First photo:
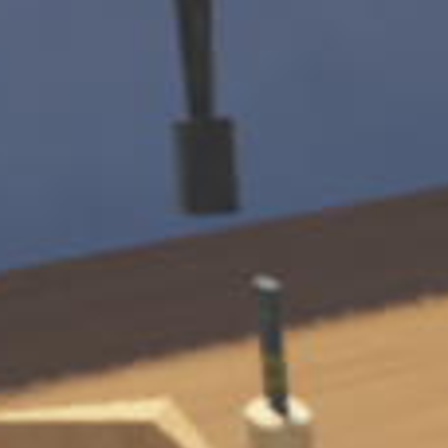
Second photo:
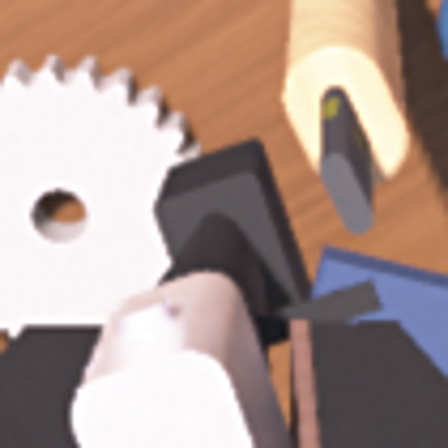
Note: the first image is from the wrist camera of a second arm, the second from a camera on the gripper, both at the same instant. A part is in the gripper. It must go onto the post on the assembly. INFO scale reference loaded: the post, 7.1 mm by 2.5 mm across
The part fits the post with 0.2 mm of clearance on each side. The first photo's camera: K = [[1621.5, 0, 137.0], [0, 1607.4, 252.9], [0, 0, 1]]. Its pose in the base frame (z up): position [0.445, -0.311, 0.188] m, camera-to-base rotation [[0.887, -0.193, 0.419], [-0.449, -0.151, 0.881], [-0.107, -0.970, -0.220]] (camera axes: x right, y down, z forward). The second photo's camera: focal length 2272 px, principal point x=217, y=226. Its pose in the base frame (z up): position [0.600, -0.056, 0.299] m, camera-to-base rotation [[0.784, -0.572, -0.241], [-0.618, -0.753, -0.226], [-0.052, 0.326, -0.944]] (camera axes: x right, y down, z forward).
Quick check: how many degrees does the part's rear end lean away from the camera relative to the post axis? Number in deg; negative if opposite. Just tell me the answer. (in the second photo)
-7

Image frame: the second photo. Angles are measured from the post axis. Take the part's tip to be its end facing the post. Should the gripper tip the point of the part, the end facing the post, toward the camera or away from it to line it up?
Toward the camera

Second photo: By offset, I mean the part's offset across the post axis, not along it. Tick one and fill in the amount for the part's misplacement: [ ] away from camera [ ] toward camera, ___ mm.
Toward camera, 0.7 mm

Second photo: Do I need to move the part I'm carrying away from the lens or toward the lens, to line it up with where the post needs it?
I need to move it away from the lens.

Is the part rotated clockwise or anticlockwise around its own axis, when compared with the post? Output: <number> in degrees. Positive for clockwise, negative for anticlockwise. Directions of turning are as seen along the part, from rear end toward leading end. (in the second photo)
6

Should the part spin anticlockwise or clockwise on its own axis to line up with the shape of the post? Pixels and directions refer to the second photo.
anticlockwise

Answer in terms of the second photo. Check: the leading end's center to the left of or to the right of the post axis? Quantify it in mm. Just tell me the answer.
8.1 mm left
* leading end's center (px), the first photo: x=208, y=212
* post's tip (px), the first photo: x=266, y=283
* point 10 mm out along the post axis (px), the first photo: x=260, y=220
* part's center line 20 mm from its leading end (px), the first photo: x=198, y=83
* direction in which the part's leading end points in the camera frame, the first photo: [0.08, 0.99, 0.10]
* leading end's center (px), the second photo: x=239, y=226
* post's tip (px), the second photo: x=346, y=194
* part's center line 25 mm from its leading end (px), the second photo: x=224, y=305
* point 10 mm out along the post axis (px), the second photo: x=346, y=235
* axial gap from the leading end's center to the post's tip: 11.5 mm
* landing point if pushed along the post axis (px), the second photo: x=245, y=179
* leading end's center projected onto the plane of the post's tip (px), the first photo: x=215, y=284
